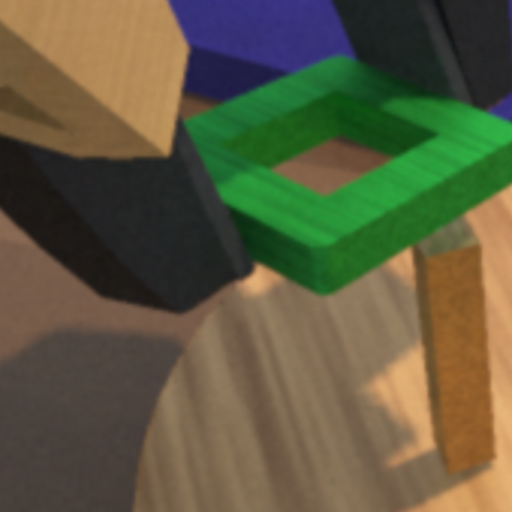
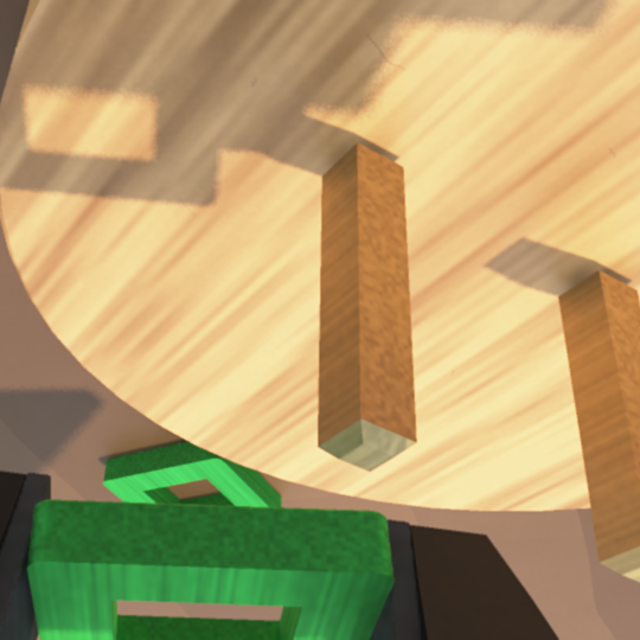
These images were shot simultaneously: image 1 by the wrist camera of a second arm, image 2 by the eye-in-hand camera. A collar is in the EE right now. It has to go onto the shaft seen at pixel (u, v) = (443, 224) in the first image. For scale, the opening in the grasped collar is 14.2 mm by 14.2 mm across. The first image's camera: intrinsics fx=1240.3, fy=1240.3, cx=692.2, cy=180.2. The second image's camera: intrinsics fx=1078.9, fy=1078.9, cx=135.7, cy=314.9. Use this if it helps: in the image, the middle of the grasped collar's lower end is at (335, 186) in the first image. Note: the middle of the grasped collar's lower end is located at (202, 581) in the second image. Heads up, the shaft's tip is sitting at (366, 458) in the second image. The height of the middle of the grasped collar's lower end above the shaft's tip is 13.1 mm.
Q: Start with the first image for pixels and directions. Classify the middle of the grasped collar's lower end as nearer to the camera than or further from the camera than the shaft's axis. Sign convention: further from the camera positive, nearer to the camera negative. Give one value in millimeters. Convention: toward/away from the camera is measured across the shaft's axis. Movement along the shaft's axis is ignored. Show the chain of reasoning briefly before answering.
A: The first image: leading end at (335, 186), shaft at (443, 224)
The second image: leading end at (202, 581), shaft at (366, 458)
Let g be the gap along the axis, d the offset away from the first image's camera, and s the offset to the right in the first image
s ≈ -10.1 mm
In the first image it looks 4.6 mm out along the axis: 0.79 g + 0.61 d + 0.03 s = 4.6
In the second image it looks 10.3 mm out along the axis: 0.86 g - 0.32 d + 0.39 s = 10.3
Solving: g = 13.2 mm, d = -9.0 mm
=> -9.0
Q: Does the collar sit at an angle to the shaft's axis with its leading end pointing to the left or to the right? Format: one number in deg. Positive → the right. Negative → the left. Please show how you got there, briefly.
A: Leading end at (335, 186)
10 mm back along its center line: (325, 92)
If it were straight, that would be at (321, 96)
The difference has a component of 4.0 px to the right
At about 11.49 px/mm, that's 4.0 / 11.49 = 0.3 mm
Its back end leans asin(0.3 / 10) = 2° that way, so its leading end points to the left
=> -2
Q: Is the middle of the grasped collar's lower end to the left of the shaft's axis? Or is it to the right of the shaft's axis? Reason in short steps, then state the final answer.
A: Leading end at (335, 186), shaft at (443, 224)
Gap along the axis ≈ 13.1 mm
Pushed straight on, it lands at (351, 290)
Its miss has a component of 99.0 px to the left
Scale that way ≈ 9.81 px/mm
Offset = 99.0 / 9.81 = 10.1 mm
=> Left
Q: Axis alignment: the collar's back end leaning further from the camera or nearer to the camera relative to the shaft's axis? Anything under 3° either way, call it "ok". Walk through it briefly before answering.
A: If it were straight, the collar would be seen about 55° from end-on
It's seen about 59° from end-on
Its back end leans 59 - 55 = 4° further from the camera, so its leading end points nearer to the camera
=> Further
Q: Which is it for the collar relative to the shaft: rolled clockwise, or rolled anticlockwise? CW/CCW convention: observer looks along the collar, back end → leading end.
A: Anticlockwise
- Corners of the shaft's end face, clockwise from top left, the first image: (423, 219), (454, 211), (464, 229), (432, 237)
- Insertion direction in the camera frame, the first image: [-0.04, 0.81, 0.58]
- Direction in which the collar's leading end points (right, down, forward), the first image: [-0.06, 0.86, 0.52]
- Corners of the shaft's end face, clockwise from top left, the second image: (338, 459), (363, 443), (395, 457), (369, 472)
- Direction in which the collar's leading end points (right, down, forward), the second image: [0.04, -0.77, 0.63]
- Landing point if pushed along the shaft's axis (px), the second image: (213, 444)
